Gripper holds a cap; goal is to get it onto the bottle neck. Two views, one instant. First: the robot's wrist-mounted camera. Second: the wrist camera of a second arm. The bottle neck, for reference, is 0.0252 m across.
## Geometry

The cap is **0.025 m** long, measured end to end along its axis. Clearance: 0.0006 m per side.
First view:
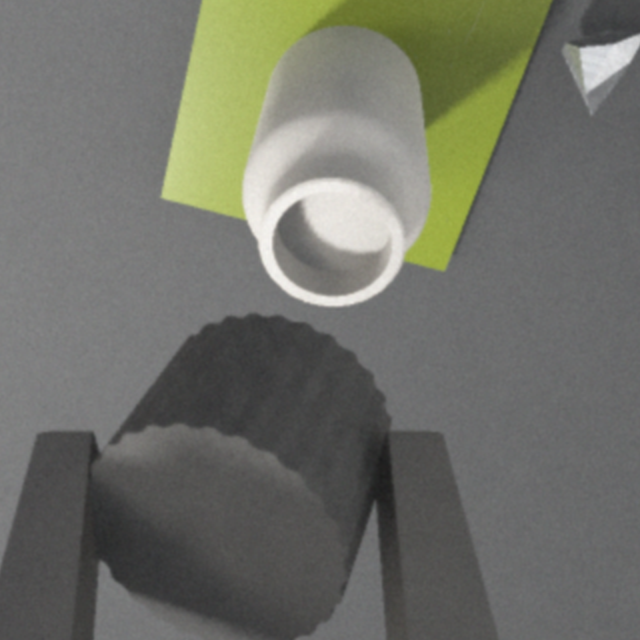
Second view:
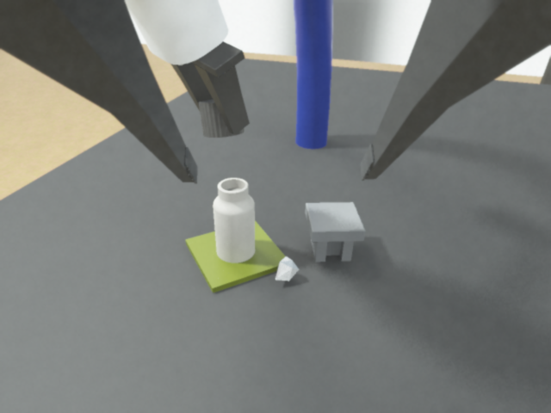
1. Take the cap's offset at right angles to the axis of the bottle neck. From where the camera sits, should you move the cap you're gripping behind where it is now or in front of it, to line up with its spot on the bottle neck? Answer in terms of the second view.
In front
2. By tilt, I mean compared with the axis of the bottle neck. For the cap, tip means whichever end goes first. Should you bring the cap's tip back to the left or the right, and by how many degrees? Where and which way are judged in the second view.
The left, 4°
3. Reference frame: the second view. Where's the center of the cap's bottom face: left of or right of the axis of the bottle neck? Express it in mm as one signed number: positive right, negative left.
-5.1
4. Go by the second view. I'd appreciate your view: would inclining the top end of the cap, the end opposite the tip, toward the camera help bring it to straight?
Yes
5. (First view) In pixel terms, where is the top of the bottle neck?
(331, 245)
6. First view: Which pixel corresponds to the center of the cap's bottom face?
(275, 417)
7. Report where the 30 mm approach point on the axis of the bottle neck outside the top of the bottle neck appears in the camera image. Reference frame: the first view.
(323, 345)
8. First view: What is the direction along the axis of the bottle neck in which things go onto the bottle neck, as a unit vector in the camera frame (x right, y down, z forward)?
[0.12, -0.50, 0.86]
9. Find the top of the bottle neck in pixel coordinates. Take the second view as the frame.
(233, 185)
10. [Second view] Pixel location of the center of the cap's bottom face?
(224, 133)
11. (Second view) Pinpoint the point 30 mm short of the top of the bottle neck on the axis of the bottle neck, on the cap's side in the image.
(231, 151)
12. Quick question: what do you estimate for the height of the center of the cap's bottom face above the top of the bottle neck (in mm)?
44.3 mm
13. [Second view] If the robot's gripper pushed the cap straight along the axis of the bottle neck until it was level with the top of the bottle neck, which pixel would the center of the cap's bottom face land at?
(226, 183)
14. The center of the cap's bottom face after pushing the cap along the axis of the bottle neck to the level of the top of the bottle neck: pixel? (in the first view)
(297, 255)
